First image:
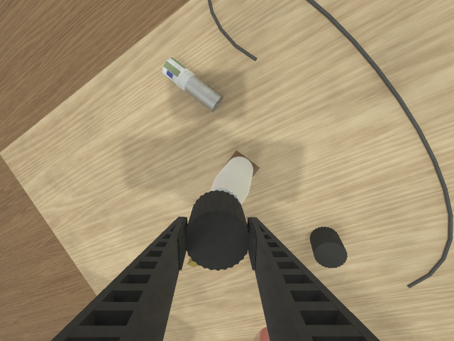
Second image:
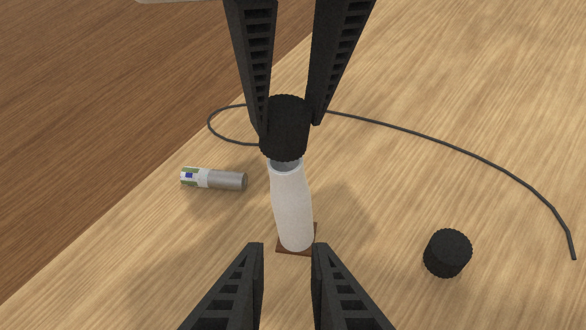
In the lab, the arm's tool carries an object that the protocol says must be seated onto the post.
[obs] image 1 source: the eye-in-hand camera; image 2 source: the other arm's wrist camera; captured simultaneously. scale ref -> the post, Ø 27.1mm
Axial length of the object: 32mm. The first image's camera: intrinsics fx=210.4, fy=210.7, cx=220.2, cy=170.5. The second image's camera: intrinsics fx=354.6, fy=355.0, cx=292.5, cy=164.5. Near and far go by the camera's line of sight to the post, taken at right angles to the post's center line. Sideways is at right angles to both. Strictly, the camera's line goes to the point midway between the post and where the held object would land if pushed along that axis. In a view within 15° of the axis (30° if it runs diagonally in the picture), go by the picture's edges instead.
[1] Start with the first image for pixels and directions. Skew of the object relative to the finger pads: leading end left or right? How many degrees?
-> 0 degrees

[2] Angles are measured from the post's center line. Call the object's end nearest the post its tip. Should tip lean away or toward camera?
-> toward

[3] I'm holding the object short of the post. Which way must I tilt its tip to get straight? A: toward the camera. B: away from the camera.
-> A

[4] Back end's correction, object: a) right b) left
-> b
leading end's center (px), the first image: [217, 214]
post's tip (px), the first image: [221, 205]
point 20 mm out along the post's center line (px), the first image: [215, 218]
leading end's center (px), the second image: [282, 145]
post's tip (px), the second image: [284, 160]
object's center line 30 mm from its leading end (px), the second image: [286, 110]
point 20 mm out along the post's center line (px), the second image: [281, 141]
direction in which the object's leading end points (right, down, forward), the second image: [-0.10, 0.71, 0.70]
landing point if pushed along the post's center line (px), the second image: [284, 159]
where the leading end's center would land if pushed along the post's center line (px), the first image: [222, 205]
